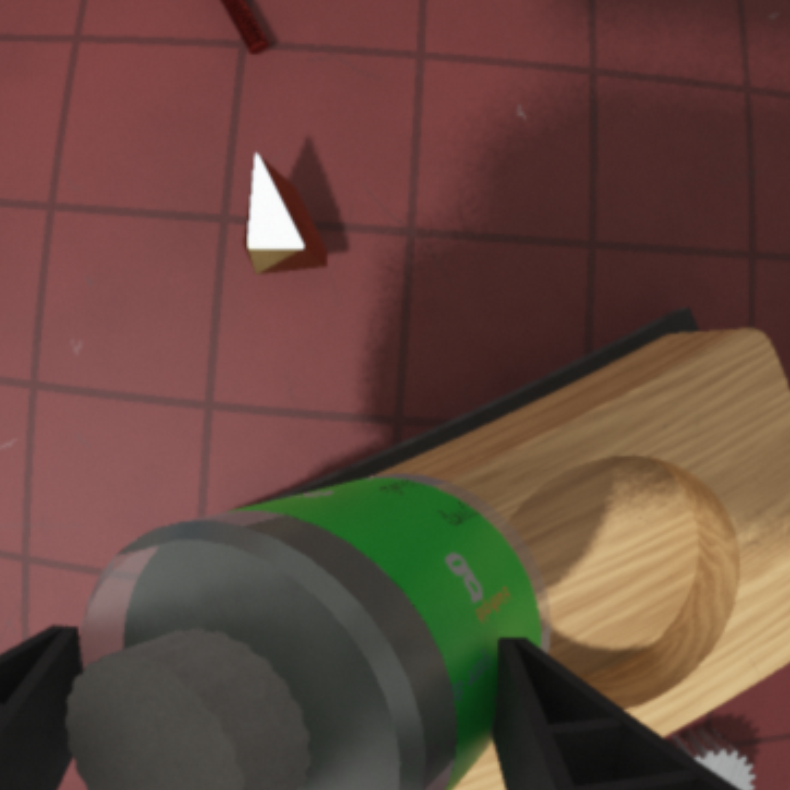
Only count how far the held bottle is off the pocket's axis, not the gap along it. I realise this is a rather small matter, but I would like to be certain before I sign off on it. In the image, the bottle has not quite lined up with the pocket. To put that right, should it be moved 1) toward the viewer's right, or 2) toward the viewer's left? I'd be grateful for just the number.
1
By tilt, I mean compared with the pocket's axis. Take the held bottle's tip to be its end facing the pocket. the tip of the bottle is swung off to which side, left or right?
right
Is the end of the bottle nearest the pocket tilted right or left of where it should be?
right
